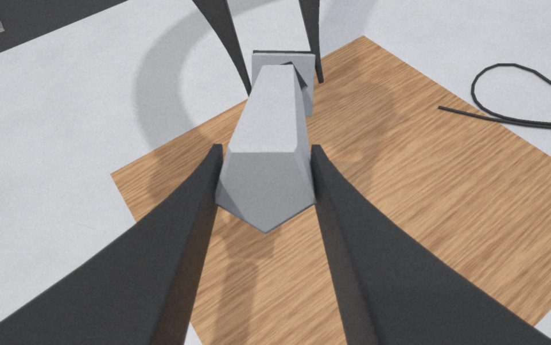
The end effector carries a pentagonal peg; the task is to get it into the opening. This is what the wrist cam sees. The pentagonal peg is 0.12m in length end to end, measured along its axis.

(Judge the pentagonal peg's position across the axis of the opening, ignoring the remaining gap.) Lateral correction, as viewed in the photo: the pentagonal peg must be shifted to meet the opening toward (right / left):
Right
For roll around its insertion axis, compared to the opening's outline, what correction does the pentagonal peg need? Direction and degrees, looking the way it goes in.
Counterclockwise 16°
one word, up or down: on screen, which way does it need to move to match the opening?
down
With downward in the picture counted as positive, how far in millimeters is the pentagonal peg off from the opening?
-2 mm
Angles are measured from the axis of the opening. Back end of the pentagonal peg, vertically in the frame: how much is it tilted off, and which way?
5°, down
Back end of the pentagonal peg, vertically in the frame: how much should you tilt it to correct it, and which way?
5°, up
